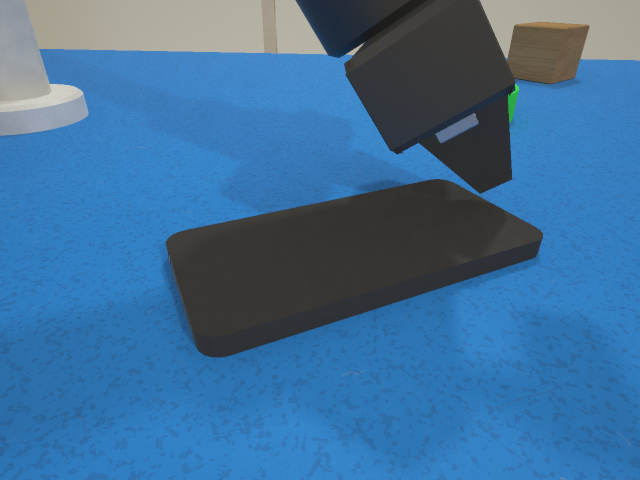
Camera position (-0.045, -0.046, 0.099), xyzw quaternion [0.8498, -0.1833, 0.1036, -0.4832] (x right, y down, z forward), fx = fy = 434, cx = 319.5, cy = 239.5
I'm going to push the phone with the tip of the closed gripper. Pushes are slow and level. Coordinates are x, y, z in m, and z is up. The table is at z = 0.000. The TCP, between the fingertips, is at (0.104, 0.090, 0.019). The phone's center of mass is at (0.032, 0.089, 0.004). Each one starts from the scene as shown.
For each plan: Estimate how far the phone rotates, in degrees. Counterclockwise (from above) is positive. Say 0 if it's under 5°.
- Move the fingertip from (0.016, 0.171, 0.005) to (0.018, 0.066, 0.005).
38
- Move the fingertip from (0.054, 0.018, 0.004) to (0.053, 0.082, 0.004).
23
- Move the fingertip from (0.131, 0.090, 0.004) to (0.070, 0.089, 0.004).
0
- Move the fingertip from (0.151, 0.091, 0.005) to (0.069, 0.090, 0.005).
0
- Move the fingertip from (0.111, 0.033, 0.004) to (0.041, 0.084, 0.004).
24
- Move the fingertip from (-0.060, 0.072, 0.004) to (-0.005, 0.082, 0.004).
0
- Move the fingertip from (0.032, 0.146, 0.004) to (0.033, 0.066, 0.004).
0
